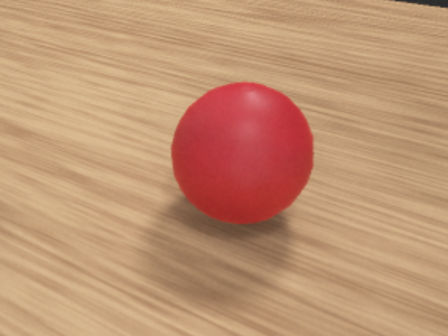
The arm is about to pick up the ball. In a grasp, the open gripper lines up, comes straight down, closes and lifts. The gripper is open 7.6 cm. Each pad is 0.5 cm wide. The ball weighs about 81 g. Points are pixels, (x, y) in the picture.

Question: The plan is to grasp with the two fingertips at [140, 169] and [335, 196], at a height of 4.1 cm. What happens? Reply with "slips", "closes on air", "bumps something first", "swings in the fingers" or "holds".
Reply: closes on air
